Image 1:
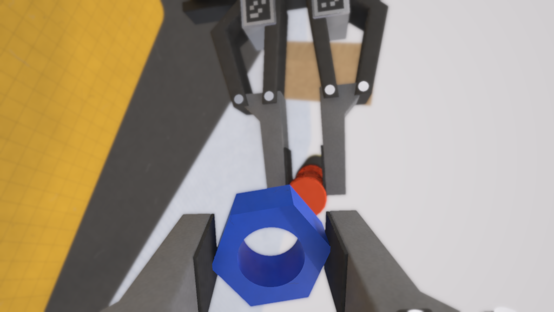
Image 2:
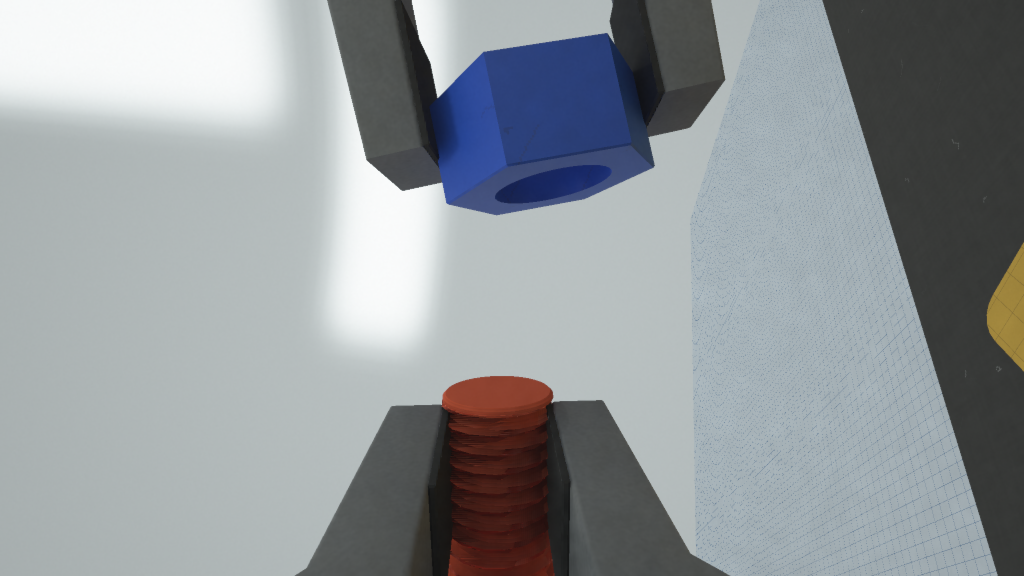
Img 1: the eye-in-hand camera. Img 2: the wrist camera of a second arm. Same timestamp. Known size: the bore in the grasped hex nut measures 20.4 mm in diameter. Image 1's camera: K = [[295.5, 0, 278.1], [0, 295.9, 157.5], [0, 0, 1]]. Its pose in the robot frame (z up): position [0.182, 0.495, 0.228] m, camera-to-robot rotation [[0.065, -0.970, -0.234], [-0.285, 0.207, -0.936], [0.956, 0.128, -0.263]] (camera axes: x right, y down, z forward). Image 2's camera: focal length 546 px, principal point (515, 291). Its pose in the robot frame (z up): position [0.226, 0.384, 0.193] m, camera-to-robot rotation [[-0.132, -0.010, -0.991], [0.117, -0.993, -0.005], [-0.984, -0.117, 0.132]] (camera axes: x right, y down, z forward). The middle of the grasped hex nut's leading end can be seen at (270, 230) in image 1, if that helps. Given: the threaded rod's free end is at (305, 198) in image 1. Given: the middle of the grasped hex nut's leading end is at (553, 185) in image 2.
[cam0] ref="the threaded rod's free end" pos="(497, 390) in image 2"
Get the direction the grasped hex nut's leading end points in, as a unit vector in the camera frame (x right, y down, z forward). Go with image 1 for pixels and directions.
[-0.03, -0.26, 0.96]
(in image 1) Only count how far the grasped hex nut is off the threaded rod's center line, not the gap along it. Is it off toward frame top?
No
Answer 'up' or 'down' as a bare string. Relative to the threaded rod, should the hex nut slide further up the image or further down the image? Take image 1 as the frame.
up
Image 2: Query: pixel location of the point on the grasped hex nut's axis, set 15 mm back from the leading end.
(535, 102)
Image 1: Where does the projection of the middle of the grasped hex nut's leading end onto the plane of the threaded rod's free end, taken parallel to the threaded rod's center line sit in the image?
(284, 206)
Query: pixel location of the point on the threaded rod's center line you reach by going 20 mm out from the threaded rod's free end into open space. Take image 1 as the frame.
(302, 209)
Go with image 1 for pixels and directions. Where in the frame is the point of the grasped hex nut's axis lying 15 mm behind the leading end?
(271, 254)
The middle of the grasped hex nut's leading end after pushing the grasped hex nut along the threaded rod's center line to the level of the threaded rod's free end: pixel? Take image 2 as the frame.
(554, 383)
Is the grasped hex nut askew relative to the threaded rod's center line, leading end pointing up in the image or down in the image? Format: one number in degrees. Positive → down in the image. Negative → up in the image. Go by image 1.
-10
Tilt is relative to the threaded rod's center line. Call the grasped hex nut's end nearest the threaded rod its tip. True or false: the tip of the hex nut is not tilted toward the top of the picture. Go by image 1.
False
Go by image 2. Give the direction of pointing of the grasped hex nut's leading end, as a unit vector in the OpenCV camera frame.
[0.20, 0.98, -0.06]
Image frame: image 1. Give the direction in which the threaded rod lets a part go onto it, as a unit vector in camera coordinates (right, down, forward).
[0.16, -0.08, 0.98]
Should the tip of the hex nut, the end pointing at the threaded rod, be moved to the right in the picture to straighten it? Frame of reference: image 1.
Yes
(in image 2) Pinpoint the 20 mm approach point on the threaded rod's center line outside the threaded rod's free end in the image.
(495, 275)
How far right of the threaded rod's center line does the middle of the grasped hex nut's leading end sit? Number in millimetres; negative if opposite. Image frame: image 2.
10
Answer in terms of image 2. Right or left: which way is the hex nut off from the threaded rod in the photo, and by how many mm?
Right, 10 mm
